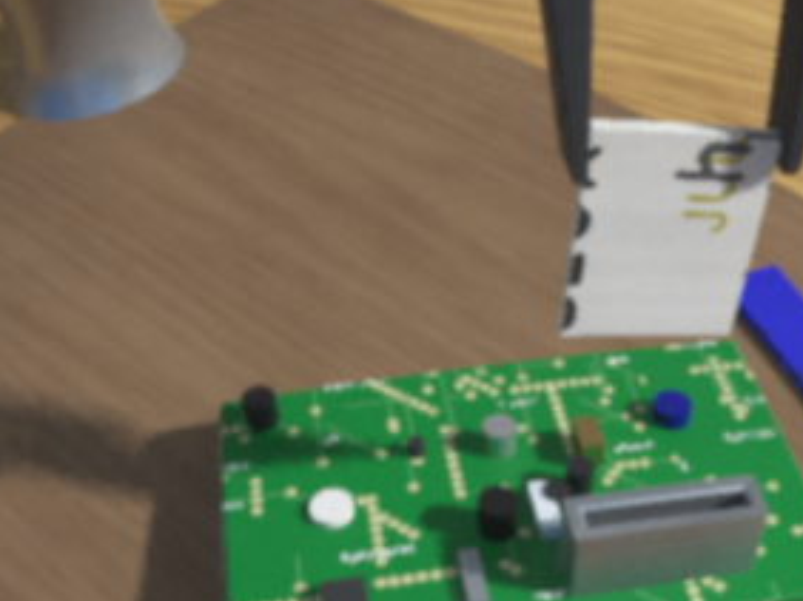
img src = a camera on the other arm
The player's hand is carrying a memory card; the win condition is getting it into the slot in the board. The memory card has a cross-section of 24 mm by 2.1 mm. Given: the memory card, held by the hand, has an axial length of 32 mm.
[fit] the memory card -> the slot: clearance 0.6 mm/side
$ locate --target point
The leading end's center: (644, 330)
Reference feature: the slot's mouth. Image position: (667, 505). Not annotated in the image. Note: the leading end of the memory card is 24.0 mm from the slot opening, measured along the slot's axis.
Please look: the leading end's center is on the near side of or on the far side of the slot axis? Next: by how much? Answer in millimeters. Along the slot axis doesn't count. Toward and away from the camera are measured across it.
10 mm to the far side

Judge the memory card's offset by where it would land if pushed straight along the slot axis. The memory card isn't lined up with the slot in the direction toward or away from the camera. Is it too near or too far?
Too far

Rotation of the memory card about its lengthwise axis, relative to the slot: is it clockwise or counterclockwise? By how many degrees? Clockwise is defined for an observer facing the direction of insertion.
3° clockwise

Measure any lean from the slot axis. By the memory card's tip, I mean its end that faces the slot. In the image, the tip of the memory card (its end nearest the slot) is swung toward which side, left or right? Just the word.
left

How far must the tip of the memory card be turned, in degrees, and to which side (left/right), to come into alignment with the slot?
4 degrees, right
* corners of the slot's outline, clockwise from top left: (581, 508), (743, 487), (750, 503), (587, 525)
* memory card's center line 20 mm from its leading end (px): (670, 209)
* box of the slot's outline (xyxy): [581, 487, 750, 525]
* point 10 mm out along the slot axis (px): (676, 458)
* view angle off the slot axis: 43°
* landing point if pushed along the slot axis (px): (628, 452)
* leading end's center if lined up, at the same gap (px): (689, 384)
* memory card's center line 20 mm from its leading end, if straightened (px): (659, 209)
